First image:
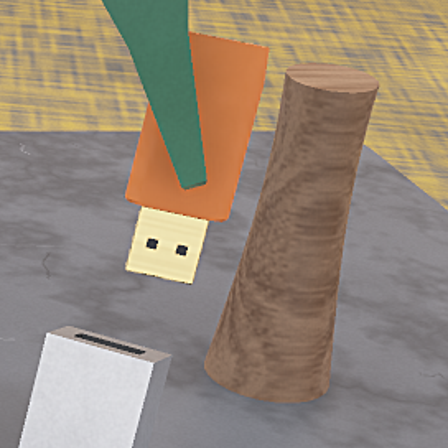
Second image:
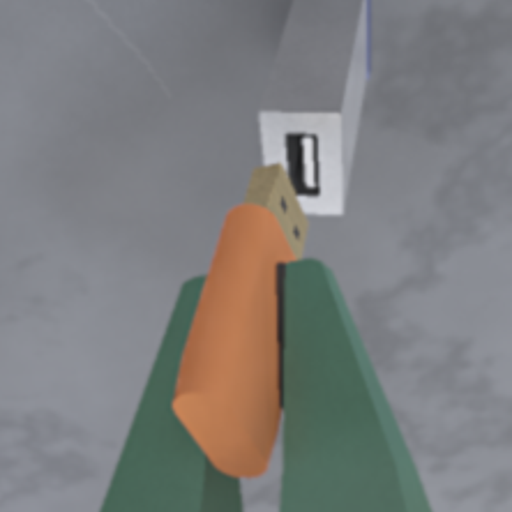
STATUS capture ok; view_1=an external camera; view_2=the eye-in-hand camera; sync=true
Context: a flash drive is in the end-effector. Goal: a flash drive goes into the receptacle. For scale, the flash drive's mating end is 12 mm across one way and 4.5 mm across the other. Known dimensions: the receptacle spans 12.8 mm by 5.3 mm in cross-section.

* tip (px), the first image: (158, 276)
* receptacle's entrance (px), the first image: (109, 343)
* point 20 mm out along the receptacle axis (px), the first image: (136, 237)
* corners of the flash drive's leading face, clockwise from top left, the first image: (125, 266), (191, 281), (192, 285), (125, 270)
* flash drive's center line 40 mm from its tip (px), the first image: (215, 54)
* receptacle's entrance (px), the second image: (302, 165)
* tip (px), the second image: (281, 196)
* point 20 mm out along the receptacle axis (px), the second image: (283, 249)
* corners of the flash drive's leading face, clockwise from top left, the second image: (252, 167), (281, 160), (309, 223), (282, 228)
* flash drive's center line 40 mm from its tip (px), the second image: (227, 417)
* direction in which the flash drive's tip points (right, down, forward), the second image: [0.19, -0.75, 0.64]
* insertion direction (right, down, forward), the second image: [0.19, -0.75, 0.64]
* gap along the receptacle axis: 14.2 mm
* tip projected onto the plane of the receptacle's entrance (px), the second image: (296, 138)
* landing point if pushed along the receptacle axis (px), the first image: (139, 351)

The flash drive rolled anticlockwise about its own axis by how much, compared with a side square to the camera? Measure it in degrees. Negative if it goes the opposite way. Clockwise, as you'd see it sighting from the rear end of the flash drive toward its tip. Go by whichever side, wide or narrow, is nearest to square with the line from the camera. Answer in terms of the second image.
32

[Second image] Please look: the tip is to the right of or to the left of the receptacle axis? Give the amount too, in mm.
left, 2.1 mm

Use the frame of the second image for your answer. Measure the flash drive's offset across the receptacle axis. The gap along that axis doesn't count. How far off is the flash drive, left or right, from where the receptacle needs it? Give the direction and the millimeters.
2.1 mm left

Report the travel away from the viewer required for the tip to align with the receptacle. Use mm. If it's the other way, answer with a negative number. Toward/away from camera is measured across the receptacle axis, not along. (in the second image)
5.0

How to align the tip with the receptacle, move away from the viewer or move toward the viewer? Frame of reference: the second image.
away

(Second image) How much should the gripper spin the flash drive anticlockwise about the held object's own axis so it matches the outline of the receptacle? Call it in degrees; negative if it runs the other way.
-17

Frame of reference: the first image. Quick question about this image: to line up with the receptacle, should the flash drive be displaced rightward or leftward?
It should be displaced leftward.

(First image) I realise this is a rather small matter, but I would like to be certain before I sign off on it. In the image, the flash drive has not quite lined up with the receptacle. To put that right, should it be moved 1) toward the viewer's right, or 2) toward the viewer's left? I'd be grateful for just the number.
2
